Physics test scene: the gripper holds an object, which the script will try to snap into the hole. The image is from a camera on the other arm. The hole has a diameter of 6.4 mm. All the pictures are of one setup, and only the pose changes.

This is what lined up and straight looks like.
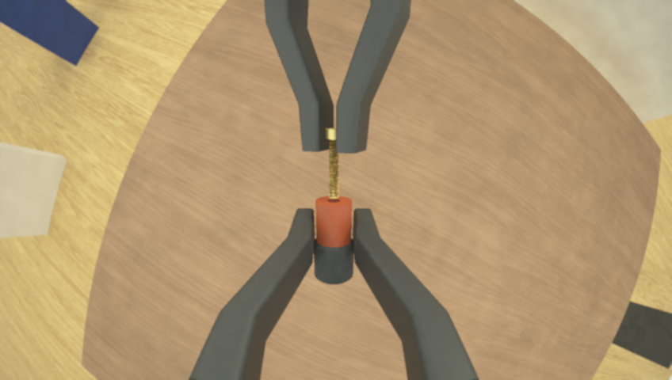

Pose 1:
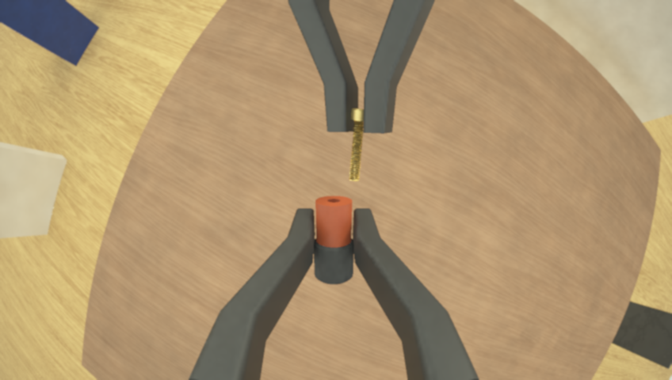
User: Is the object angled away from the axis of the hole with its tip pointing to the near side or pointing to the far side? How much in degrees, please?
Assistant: far side, 5 degrees
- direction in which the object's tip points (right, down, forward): [-0.07, 0.94, 0.34]

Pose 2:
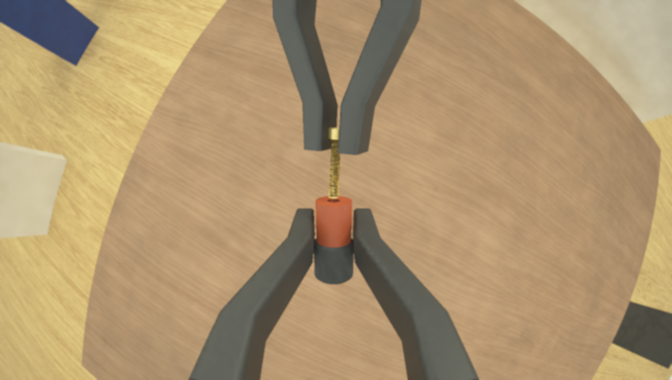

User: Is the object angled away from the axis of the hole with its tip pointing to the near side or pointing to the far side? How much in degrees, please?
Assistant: far side, 1 degree
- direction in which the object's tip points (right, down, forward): [-0.05, 0.96, 0.27]

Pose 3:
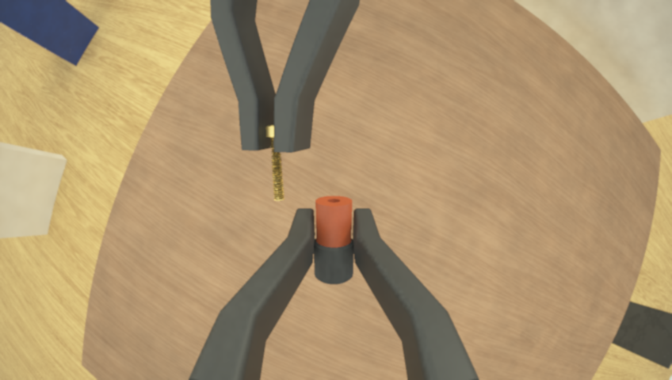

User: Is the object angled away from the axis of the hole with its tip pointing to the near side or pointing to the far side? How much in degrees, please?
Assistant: near side, 3 degrees
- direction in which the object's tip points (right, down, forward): [0.04, 0.98, 0.19]

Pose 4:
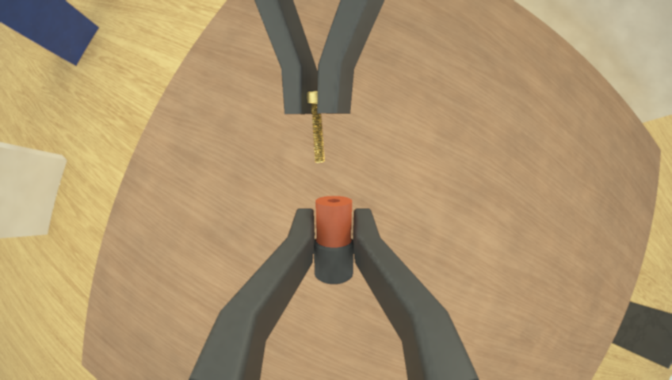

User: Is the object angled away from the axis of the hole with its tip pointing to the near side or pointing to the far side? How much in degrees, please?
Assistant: far side, 7 degrees
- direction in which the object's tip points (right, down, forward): [0.05, 0.93, 0.36]

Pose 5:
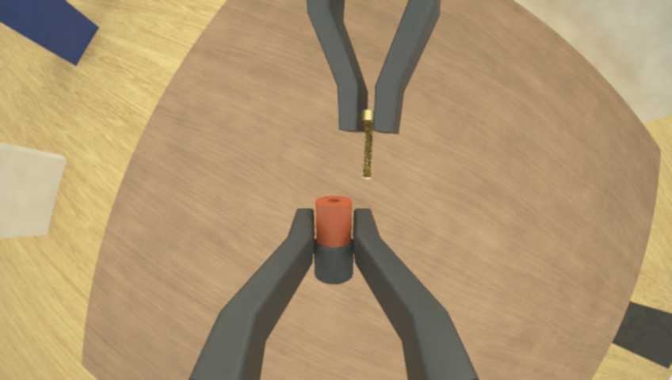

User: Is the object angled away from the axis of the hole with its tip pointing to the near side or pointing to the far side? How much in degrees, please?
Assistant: near side, 5 degrees
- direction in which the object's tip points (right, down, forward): [-0.04, 0.99, 0.16]

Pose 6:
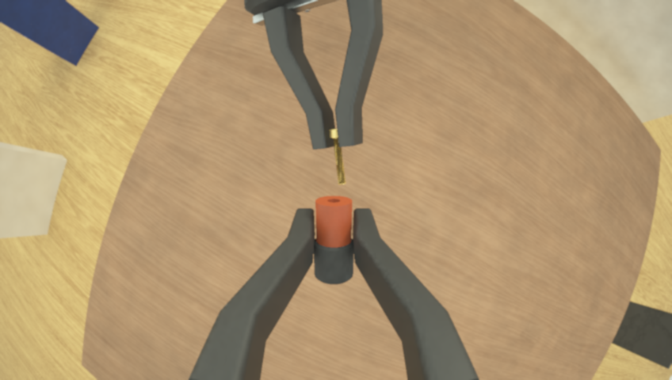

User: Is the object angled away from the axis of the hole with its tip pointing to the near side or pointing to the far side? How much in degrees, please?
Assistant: near side, 2 degrees
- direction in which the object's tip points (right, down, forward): [0.12, 0.97, 0.21]
